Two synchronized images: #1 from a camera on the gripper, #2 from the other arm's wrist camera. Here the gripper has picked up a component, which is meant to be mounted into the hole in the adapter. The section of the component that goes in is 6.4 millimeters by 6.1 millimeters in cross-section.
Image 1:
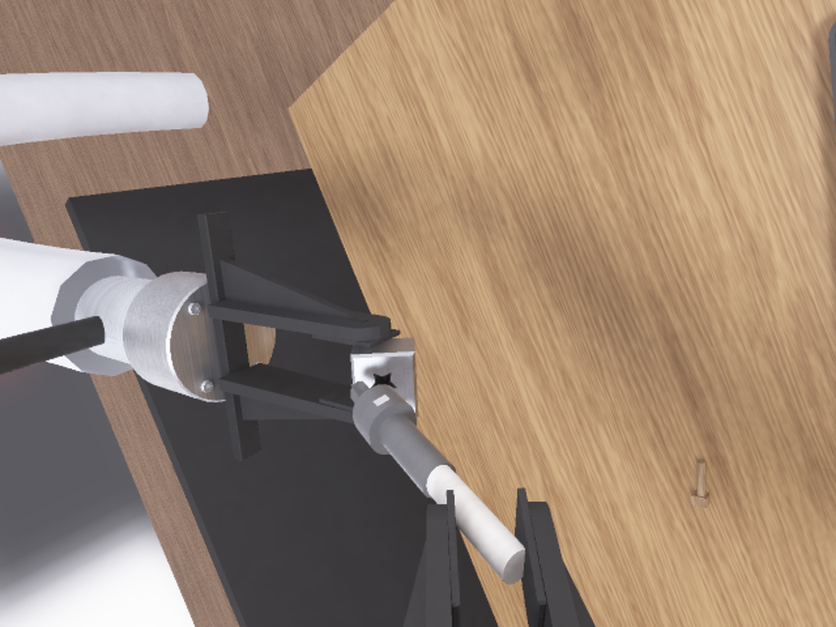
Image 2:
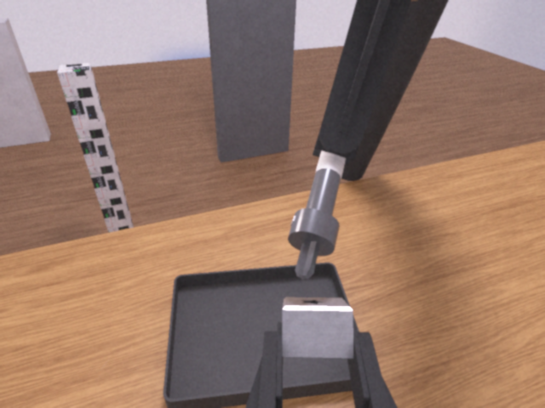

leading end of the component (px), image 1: (355, 386)
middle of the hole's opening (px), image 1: (383, 384)
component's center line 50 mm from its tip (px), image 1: (450, 492)
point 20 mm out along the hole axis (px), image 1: (380, 410)
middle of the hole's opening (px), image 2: (311, 301)
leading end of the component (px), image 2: (302, 276)
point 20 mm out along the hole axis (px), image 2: (311, 245)
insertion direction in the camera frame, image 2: [-0.01, 1.00, -0.09]
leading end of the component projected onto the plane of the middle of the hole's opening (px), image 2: (302, 305)
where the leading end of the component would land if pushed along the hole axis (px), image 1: (357, 375)
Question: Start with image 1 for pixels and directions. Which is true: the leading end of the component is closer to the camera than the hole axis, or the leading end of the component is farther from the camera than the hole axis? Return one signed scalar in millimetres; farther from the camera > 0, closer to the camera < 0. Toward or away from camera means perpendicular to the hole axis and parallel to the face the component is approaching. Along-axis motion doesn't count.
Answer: -2
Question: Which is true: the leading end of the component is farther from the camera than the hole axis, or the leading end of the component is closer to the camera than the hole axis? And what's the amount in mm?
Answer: closer, 2 mm
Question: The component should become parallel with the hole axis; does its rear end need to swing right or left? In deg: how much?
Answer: left, 33°
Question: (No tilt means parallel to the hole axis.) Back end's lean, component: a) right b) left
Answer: a
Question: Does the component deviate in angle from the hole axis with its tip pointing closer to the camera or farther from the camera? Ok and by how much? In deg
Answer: closer, 9°
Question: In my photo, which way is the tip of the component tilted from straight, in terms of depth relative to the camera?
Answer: Toward the camera
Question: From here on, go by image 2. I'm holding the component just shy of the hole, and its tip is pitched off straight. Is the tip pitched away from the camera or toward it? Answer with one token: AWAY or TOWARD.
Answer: TOWARD
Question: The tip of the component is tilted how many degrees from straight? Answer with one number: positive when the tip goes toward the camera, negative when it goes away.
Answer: +32°
